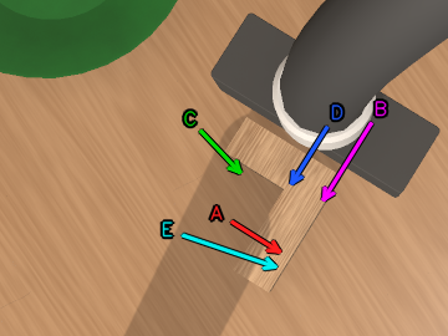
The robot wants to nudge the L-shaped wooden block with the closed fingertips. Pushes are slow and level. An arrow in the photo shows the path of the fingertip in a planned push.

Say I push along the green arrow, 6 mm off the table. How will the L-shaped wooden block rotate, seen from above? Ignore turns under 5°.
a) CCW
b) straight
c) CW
b
